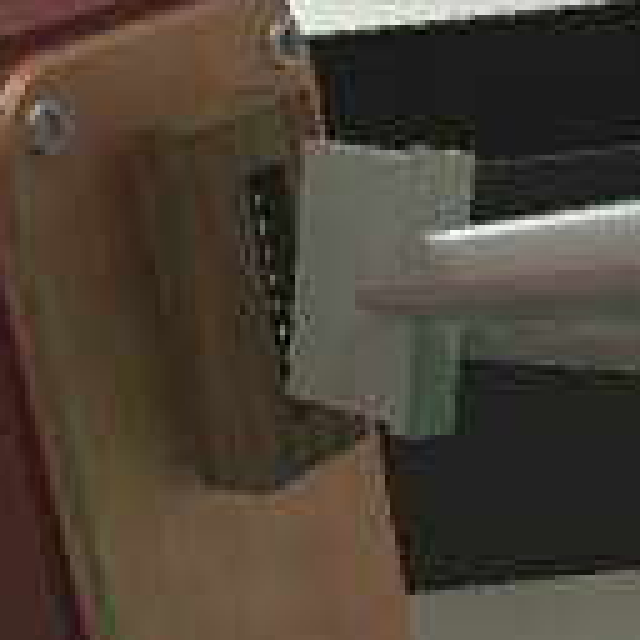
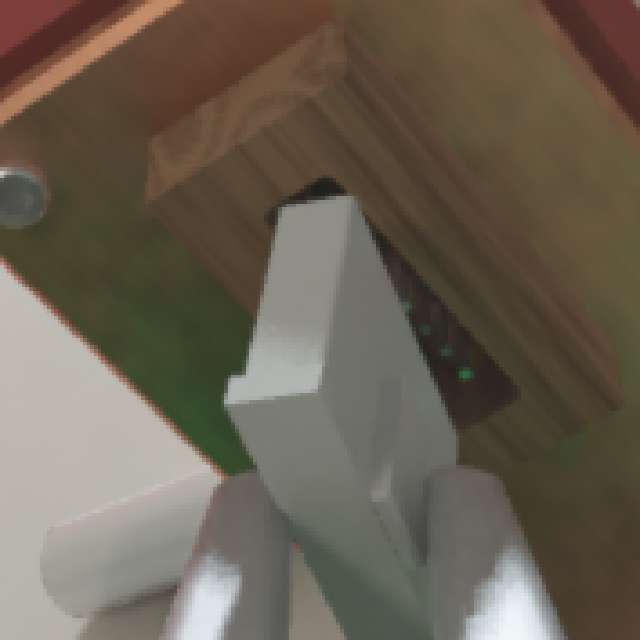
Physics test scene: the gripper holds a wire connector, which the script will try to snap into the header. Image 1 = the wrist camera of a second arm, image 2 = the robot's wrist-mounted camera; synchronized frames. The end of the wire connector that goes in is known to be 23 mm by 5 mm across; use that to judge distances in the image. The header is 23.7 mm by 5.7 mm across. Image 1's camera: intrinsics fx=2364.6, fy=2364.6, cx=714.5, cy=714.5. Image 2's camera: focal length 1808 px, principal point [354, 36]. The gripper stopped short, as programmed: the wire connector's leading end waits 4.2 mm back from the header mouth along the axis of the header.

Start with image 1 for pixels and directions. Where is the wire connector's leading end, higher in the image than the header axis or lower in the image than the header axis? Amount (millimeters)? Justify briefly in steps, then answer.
Leading end at [315, 270], header at [287, 293]
Gap along the axis ≈ 4.2 mm
Pushed straight in, it lands at [279, 268]
Its miss has a component of 24.8 px toward the top of the picture
Scale that way ≈ 10.97 px/mm
Offset = 24.8 / 10.97 = 2.3 mm
=> 2.3 mm higher
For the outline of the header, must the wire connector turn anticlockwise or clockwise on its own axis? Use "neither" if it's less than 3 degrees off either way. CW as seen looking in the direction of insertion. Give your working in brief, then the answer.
Across its leading end, its midline runs from [307, 396] to [323, 142]
Matched to the header, that would run from [336, 390] to [293, 145]
So it's rolled about 17° clockwise
=> anticlockwise
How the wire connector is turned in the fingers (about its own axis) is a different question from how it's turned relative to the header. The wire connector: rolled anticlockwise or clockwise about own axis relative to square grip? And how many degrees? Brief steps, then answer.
Across its leading end, its midline runs from [307, 396] to [323, 142]
Square in the fingers, that would run from [277, 391] to [353, 150]
So it's rolled about 18° anticlockwise
=> 18 degrees anticlockwise
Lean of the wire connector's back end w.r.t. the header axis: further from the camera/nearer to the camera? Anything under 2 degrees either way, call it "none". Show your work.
Leading end at [315, 270]
10 mm back along its center line: [386, 285]
If it were straight, that would be at [402, 277]
The difference has a component of 13.9 px nearer to the camera
At about 6.96 px/mm, that's 13.9 / 6.96 = 2.0 mm
Its back end leans asin(2.0 / 10) = 12° that way, so its leading end points further from the camera
=> nearer
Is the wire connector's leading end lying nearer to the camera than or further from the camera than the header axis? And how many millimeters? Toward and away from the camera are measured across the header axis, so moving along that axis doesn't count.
1.3 mm nearer
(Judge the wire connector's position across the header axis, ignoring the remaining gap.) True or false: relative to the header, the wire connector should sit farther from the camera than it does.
True
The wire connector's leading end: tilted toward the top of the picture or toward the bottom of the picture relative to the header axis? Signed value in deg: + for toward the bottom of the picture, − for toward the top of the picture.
-4
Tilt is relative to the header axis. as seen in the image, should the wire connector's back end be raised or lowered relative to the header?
it should be raised.
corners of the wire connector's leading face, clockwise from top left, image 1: [301, 140], [345, 143], [328, 396], [285, 397]
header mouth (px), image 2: [396, 309]
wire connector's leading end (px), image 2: [373, 327]
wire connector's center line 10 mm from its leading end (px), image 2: [356, 446]
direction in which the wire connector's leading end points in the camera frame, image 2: [0.11, -0.59, 0.80]
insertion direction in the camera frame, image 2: [-0.06, -0.49, 0.87]
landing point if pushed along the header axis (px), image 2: [369, 288]
